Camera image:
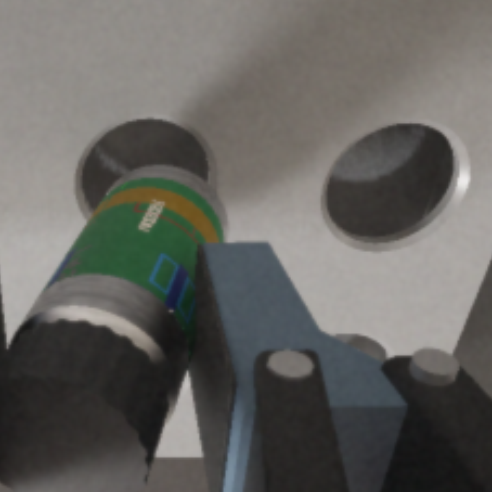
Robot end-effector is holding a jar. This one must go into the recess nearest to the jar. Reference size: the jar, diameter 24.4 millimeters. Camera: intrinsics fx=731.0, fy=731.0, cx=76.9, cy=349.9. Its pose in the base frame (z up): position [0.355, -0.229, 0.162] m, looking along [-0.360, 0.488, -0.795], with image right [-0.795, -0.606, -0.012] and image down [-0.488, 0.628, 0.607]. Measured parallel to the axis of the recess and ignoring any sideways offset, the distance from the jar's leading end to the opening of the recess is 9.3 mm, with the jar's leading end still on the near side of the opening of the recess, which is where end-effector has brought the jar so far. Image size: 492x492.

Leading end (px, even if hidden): (165, 222)
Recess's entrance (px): (146, 184)
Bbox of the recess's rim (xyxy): [81, 121, 211, 241]
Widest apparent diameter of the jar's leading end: 108 px
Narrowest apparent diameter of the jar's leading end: 96 px
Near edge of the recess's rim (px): (135, 122)
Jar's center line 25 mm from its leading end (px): (132, 290)
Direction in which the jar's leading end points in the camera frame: [0.30, -0.58, 0.76]
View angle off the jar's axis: 29°
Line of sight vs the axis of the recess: 25°
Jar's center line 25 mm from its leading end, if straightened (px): (178, 295)
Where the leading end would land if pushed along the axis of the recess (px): (161, 200)

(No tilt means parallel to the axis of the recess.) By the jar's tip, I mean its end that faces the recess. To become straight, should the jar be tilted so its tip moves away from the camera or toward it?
It should be tilted so its tip moves toward the camera.

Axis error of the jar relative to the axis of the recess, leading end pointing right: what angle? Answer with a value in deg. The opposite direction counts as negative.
17

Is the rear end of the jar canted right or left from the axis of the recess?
Left

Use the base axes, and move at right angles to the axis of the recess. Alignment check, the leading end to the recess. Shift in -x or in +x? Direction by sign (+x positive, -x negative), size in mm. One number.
4.6

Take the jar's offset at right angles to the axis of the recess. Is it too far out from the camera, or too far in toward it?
Too far out from the camera, 4.0 mm.

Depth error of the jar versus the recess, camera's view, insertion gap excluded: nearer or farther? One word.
farther

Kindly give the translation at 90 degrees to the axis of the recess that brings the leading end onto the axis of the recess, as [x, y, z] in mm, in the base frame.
[4.6, -0.7, 0.0]
